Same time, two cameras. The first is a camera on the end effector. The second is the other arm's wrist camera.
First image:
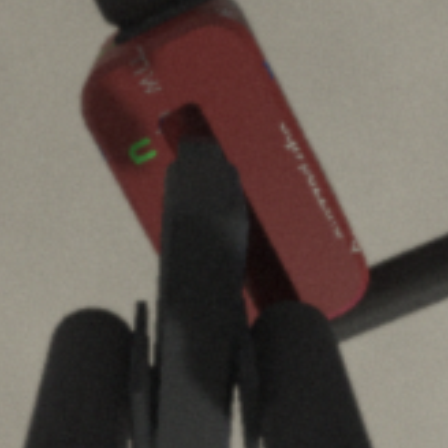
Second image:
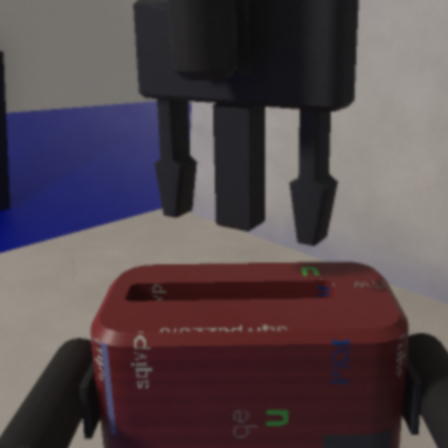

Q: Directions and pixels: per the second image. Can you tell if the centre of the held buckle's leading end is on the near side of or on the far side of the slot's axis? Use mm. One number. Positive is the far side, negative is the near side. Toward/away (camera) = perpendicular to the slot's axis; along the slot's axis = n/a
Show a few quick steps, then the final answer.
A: The second image: leading end at (240,225), slot at (230,290)
The first image: leading end at (191,245), slot at (230,214)
Let g be the gap along the axis, d the offset away from the second image's camera, and s the offset to the right in the second image
s ≈ 2.2 mm
In the second image it looks 12.0 mm out along the axis: 0.89 g + 0.45 d - 0.01 s = 12.0
In the first image it looks -6.2 mm across the axis (right is positive): -0.94 d - 0.35 s = -6.2
Solving: g = 10.6 mm, d = 5.8 mm
Final answer: 5.8

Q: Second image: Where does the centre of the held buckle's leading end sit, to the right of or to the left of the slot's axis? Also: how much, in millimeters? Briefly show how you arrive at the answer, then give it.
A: Leading end at (240,225), slot at (230,290)
Gap along the axis ≈ 10.5 mm
Pushed straight in, it lands at (241,276)
Its miss has a component of 11.5 px right
Scale that way ≈ 5.32 px/mm
Offset = 11.5 / 5.32 = 2.2 mm
Final answer: 2.2 mm right

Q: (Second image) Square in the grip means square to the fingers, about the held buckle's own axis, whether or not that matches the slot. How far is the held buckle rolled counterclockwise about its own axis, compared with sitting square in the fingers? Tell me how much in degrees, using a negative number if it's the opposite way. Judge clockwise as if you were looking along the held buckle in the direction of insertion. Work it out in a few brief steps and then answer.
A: Across its leading end, its midline runs from (170,211) to (321,241)
Square in the fingers, that would run from (166,213) to (325,237)
So it's rolled about 6° clockwise
Final answer: -6

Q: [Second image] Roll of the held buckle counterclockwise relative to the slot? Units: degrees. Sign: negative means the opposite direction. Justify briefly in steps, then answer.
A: Across its leading end, its midline runs from (170,211) to (321,241)
Matched to the slot, that would run from (153,225) to (328,224)
So it's rolled about 31° clockwise
Final answer: -31
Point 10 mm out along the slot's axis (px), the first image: (234,238)
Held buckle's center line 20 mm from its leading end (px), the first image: (192,305)
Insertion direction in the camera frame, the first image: [0.02, -0.19, 0.98]
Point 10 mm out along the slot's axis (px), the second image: (229,239)
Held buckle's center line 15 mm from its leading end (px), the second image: (239,146)
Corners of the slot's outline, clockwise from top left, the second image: (131,283), (331,280), (337,298), (123,301)
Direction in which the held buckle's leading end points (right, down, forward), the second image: [0.01, 0.96, 0.29]
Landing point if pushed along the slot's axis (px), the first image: (191,219)
